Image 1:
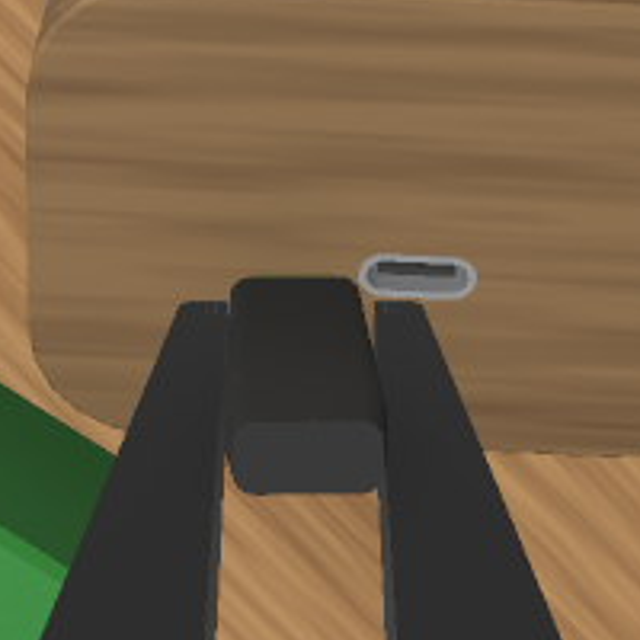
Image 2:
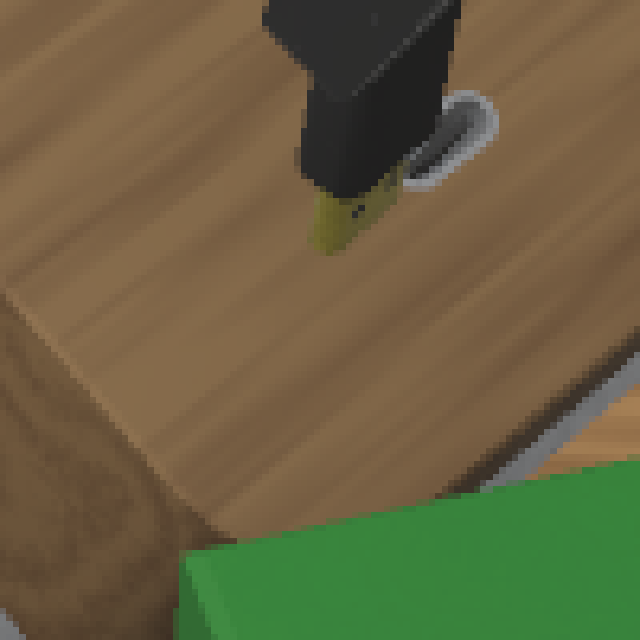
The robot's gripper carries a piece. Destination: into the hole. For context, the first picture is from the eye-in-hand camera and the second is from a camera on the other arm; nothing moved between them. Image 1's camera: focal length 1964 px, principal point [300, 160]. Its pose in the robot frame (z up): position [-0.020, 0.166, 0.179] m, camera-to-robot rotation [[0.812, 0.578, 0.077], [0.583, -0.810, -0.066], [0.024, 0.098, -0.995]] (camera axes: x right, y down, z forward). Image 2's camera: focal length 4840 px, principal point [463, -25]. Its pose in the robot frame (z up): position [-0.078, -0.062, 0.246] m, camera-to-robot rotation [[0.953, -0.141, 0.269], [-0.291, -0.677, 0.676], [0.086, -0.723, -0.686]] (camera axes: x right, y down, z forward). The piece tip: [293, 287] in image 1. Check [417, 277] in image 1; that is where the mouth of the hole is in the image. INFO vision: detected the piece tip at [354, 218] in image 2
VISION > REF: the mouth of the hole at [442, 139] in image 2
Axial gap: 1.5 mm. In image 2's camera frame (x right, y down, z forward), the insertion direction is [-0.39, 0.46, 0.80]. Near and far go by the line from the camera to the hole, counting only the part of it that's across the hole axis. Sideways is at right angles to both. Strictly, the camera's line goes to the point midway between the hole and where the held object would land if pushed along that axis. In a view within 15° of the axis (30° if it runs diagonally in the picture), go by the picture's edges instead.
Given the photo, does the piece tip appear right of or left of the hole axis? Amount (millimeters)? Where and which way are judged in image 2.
Left, 1 mm
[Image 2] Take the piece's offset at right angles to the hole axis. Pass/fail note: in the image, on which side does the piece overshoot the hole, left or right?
Left
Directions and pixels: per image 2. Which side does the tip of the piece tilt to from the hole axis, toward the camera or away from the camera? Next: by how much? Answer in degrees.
Toward, 4°
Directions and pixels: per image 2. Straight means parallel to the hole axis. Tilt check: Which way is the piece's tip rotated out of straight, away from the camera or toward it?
The tip is rotated 4° toward the camera.
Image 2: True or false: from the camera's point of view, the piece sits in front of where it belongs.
True
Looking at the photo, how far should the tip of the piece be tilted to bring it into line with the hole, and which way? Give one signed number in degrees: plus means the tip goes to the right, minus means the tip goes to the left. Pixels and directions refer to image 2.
-20°
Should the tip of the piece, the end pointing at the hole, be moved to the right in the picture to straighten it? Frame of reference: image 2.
No
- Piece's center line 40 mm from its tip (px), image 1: [305, 426]
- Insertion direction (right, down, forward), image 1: [0.00, -0.49, 0.87]
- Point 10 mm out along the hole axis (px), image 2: [500, 73]
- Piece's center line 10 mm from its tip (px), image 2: [372, 117]
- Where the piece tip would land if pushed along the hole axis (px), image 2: [345, 228]
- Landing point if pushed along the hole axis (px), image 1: [293, 277]
